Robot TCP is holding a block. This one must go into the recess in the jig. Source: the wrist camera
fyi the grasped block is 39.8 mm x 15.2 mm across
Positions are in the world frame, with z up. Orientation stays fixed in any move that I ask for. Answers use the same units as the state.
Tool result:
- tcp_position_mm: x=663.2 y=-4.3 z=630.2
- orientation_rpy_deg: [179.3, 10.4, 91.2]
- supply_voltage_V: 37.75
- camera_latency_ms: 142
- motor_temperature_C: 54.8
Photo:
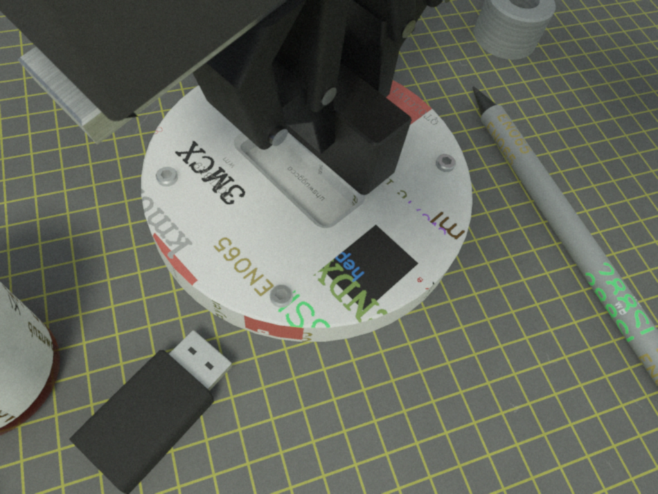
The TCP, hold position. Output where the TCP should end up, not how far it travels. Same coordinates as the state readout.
x=663.2 y=-4.3 z=630.2
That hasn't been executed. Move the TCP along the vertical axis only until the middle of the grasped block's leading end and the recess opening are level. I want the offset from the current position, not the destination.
x=0.0 y=0.0 z=-6.2
